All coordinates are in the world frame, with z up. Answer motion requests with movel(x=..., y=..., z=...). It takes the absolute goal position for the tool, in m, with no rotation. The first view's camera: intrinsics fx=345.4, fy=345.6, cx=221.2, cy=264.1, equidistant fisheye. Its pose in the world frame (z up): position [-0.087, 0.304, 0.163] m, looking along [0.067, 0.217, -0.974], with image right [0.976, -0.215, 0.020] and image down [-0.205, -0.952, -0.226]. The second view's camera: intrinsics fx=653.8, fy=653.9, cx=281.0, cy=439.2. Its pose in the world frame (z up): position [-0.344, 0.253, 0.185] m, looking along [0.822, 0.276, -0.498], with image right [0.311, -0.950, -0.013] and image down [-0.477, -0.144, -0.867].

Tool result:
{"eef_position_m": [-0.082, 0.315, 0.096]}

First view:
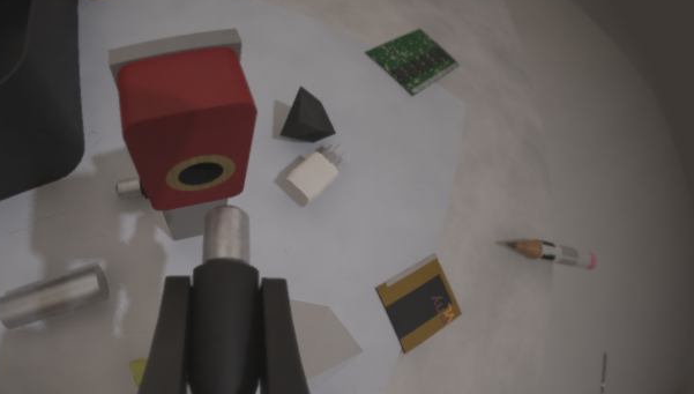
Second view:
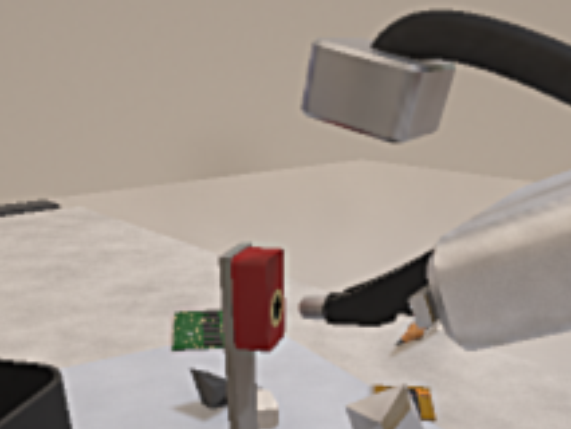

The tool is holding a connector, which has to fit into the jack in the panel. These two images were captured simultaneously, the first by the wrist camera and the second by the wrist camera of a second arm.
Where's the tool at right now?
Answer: [-0.082, 0.315, 0.096]
